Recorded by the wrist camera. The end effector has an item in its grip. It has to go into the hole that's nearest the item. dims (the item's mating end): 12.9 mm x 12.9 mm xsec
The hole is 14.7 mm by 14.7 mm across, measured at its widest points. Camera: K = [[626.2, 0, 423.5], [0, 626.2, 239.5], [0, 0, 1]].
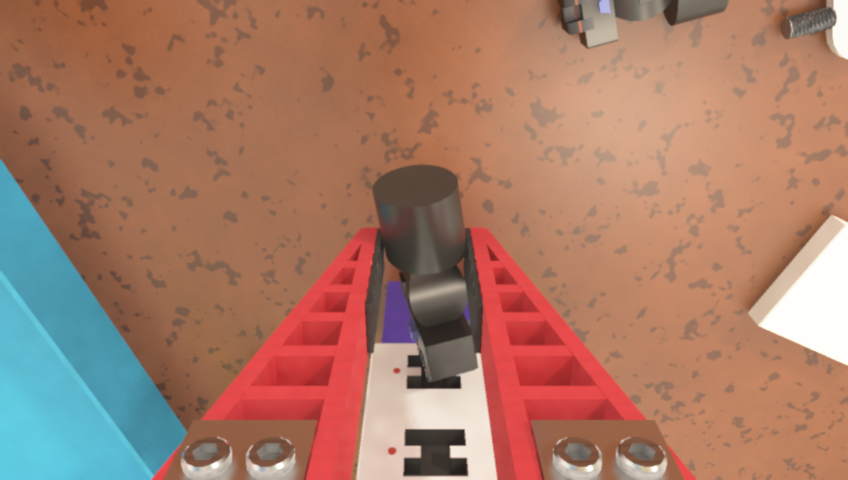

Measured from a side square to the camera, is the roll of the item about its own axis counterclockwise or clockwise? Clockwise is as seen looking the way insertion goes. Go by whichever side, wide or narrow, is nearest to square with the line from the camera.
Counterclockwise
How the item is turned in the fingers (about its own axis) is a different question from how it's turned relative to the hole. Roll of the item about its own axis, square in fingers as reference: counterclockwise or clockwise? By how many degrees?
Counterclockwise, 12 deg
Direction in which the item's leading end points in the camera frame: [0.16, 0.88, 0.44]
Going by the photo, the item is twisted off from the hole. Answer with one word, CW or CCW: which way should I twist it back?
CW
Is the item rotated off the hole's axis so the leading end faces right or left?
Right
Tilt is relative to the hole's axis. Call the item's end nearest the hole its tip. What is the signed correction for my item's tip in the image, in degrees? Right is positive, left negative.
-9°
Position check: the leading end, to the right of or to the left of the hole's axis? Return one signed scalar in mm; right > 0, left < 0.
3.4
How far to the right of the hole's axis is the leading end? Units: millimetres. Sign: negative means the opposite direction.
3.4
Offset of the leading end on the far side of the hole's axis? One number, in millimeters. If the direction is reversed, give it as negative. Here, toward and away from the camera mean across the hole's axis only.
-1.6
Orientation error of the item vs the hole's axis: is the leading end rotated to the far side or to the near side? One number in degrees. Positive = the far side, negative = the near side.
-1
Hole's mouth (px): (433, 371)
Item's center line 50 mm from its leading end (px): (416, 192)
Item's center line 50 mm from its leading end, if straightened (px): (449, 191)
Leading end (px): (446, 362)
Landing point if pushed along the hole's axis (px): (446, 375)
